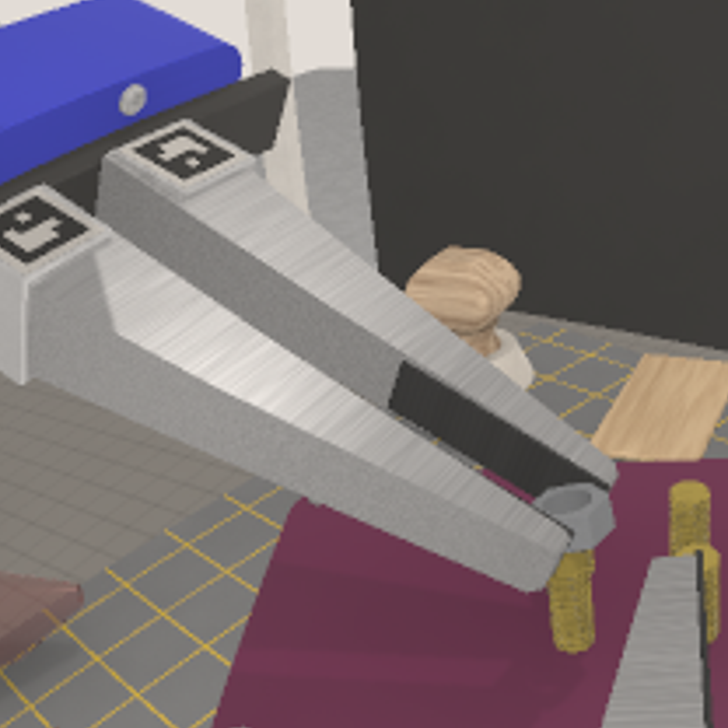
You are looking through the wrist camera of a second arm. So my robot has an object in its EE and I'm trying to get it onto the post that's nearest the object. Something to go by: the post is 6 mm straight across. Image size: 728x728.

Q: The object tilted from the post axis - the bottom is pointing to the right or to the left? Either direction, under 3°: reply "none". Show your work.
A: Bottom at x=574, y=535
10 mm back along its center line: x=559, y=468
If it were straight, that would be at x=569, y=471
The difference has a component of 10.2 px to the left
At about 7.82 px/mm, that's 10.2 / 7.82 = 1.3 mm
Its back end leans asin(1.3 / 10) = 7° that way, so its bottom points to the right
=> Right
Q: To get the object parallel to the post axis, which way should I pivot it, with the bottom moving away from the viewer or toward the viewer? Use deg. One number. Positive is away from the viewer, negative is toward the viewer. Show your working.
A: Bottom at x=574, y=535
10 mm back along its center line: x=559, y=468
If it were straight, that would be at x=569, y=471
The difference has a component of 4.6 px away from the viewer
At about 4.08 px/mm, that's 4.6 / 4.08 = 1.1 mm
Its back end leans asin(1.1 / 10) = 6° that way, so its bottom points toward the viewer
=> +6
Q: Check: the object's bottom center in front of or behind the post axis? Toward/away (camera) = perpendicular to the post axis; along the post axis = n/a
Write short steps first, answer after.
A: Bottom at x=574, y=535, post at x=567, y=562
Gap along the axis ≈ 3.1 mm
Pushed straight on, it lands at x=576, y=554
Its miss has a component of 7.3 px away from the viewer
Scale that way ≈ 4.42 px/mm
Offset = 7.3 / 4.42 = 1.7 mm
=> Behind
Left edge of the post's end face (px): x=545, y=564
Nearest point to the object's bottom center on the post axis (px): x=565, y=543
